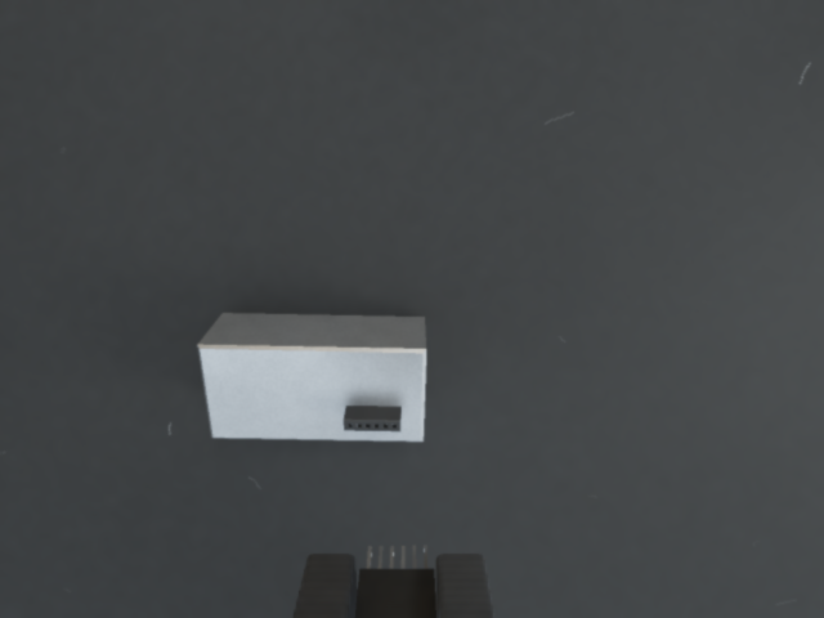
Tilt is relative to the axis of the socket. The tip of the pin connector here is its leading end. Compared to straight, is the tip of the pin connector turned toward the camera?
Yes
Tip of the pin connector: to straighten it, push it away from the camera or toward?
Away
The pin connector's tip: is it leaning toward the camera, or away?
toward
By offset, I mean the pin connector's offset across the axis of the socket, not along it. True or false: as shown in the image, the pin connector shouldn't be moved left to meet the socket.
False
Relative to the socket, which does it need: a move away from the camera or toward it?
toward
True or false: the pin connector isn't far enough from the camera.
False
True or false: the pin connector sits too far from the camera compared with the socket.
True
